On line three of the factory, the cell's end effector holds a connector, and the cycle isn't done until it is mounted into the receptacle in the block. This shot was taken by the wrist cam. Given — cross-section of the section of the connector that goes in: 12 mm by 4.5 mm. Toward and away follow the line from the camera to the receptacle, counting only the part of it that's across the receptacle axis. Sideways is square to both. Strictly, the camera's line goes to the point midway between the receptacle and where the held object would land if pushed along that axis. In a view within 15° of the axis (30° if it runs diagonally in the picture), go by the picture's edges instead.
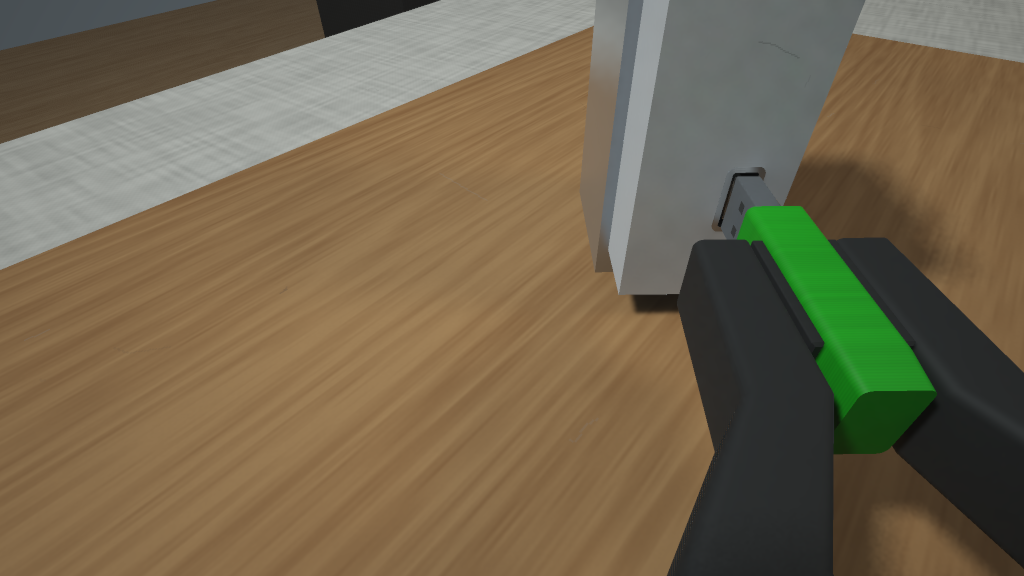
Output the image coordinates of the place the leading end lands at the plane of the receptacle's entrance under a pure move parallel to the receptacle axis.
[737, 200]
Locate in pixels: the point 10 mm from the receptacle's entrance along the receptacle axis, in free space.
[755, 230]
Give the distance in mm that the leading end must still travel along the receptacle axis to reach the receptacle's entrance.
1 mm
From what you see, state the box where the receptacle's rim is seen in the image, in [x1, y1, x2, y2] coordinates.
[716, 172, 759, 226]
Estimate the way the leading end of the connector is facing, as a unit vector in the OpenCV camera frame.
[-0.01, -0.67, 0.75]
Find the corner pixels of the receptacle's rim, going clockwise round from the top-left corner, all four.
[733, 172], [759, 172], [741, 226], [716, 226]
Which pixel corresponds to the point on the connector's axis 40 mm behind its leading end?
[836, 362]
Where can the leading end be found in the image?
[739, 203]
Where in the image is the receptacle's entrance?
[737, 200]
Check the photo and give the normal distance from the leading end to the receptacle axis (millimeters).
0 mm
